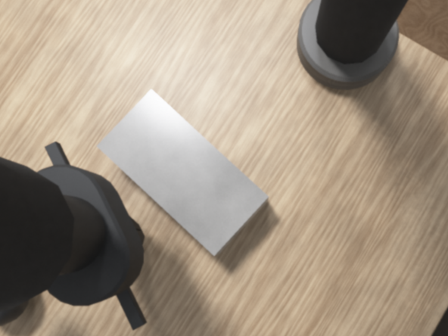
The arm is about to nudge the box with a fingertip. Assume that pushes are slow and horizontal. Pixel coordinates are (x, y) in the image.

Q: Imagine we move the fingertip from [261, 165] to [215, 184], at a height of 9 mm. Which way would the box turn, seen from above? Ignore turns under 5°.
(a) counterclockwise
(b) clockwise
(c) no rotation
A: b
